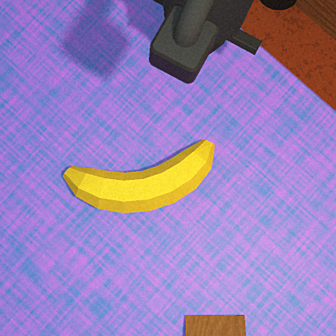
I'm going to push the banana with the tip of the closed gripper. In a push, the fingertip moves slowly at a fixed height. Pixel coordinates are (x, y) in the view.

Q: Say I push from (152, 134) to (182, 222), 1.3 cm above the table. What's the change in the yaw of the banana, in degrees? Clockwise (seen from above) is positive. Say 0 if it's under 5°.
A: 56

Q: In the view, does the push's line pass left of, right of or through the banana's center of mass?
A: Right of it

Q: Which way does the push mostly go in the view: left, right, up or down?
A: down
